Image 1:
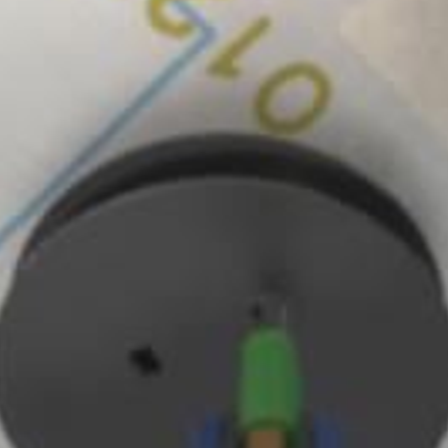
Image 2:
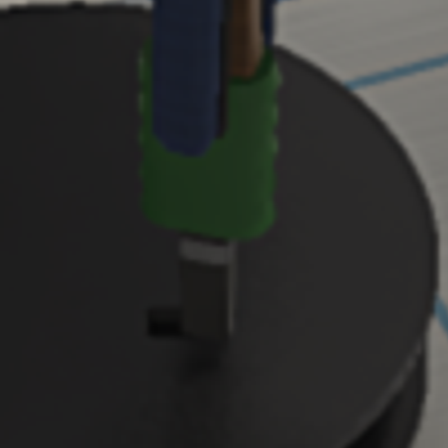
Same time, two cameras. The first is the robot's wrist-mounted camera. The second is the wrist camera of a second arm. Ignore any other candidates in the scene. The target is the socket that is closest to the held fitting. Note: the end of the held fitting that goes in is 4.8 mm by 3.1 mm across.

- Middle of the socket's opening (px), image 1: [268, 318]
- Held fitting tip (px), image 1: [273, 303]
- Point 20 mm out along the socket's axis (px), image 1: [269, 401]
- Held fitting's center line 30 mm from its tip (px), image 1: [270, 438]
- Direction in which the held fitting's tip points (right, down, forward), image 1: [-0.02, -0.54, 0.84]
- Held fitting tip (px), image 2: [207, 326]
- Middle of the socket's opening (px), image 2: [172, 322]
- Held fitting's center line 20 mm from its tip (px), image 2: [208, 169]
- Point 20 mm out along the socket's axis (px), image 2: [170, 171]
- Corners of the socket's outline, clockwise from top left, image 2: [145, 308], [200, 308], [200, 336], [145, 336]
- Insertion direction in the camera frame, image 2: [-0.03, 0.59, 0.80]
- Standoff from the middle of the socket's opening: 0.19 cm
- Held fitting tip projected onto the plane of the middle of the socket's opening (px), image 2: [207, 340]
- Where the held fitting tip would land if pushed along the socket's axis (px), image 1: [273, 296]

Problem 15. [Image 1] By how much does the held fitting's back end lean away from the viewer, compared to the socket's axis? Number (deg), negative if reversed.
0.4

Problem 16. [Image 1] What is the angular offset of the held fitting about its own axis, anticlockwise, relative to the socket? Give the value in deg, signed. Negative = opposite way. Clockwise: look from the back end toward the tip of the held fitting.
-15.4

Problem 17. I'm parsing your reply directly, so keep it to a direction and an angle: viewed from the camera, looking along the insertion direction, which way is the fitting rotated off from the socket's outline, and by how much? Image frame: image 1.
clockwise 15.4°

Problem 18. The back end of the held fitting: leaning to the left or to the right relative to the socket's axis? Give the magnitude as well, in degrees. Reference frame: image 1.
Left, 1.5°

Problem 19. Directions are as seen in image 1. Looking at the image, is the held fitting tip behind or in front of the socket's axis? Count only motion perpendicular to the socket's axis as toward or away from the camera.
In front

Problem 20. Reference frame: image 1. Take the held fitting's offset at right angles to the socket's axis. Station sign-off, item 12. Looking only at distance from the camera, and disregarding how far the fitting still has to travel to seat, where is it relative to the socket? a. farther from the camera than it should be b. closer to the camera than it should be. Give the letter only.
b

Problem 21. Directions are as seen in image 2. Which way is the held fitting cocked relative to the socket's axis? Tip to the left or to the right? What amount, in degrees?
Left, 0.1°

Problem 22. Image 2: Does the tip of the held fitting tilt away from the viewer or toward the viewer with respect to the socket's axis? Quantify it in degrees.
Toward, 1.5°
